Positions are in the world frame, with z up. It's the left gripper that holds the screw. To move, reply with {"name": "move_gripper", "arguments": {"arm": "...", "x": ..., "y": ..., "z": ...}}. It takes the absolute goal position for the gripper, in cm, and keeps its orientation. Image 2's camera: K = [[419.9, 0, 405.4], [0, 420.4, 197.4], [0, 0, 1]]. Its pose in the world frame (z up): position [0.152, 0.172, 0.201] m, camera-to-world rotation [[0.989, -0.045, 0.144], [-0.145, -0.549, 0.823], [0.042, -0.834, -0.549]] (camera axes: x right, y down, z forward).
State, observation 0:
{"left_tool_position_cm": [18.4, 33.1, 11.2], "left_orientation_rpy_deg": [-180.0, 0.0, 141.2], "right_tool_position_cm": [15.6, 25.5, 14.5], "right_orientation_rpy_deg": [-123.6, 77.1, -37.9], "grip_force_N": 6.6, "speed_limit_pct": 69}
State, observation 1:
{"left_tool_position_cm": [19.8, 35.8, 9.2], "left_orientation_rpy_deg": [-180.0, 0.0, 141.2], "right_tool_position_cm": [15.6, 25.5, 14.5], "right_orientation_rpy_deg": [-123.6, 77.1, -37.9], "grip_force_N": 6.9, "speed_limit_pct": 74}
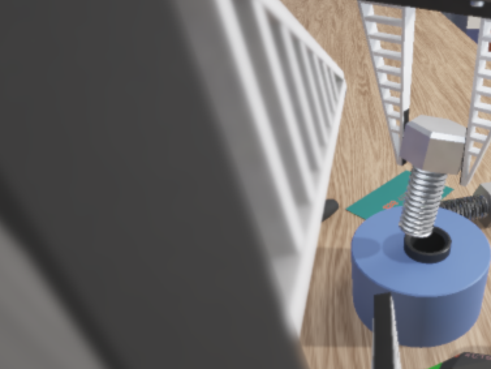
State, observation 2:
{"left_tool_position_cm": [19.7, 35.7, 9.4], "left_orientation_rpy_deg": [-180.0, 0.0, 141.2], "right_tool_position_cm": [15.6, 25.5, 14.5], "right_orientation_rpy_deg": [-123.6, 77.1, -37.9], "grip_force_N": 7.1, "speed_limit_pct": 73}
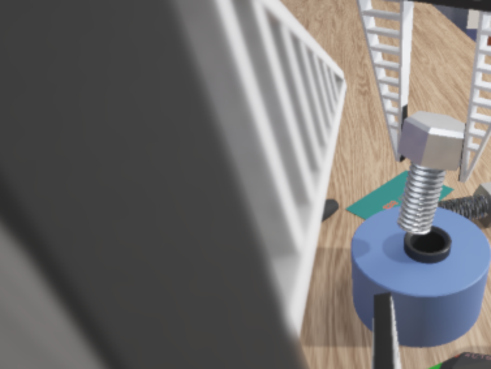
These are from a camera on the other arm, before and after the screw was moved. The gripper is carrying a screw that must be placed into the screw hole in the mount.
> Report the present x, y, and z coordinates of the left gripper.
[19.7, 35.7, 9.4]
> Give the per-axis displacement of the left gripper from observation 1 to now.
[-0.1, -0.1, 0.2]
